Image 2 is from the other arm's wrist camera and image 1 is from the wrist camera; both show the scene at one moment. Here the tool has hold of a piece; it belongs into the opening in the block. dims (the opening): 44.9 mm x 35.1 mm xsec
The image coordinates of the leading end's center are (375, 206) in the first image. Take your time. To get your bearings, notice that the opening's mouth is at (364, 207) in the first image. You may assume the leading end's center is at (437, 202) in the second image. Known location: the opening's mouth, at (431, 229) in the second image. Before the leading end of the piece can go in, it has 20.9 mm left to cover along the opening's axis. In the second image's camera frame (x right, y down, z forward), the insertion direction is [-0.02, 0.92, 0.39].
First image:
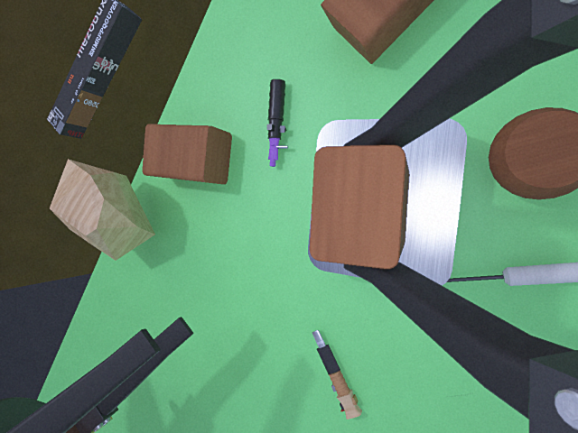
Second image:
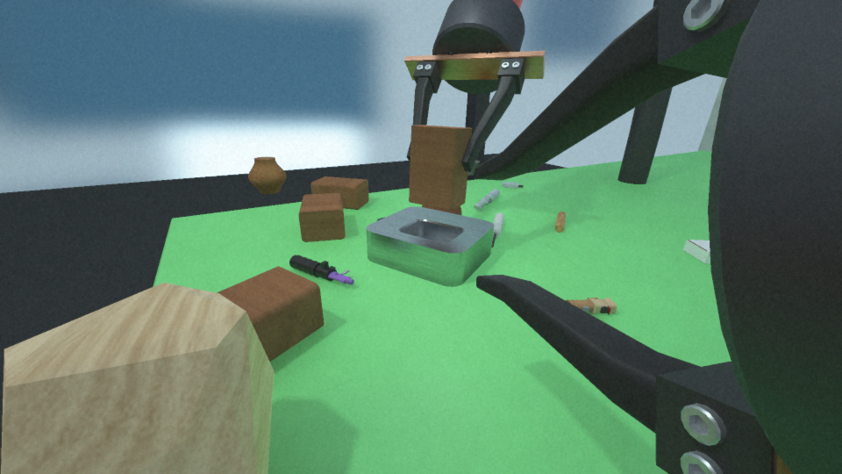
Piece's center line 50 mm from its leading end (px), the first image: (359, 205)
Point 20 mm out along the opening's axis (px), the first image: (356, 207)
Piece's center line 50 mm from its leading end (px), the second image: (441, 139)
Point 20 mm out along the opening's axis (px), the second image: (432, 206)
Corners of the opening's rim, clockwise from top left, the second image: (397, 230), (419, 218), (465, 229), (446, 243)
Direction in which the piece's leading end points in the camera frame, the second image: [-0.05, 0.94, 0.35]
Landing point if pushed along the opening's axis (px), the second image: (436, 226)
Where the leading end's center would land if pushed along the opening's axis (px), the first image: (381, 206)
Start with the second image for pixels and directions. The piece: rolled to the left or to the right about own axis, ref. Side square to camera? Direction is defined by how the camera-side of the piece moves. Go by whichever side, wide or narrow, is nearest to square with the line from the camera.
Left
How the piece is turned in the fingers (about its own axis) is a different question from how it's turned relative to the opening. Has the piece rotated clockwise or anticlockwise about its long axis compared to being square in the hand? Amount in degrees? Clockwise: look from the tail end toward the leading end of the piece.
Clockwise, 3.5°
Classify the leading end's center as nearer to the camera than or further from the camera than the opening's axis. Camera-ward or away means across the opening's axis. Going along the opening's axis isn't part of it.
Further
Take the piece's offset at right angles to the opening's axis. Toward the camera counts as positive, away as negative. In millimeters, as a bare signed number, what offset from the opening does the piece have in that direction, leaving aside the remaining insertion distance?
-9.2
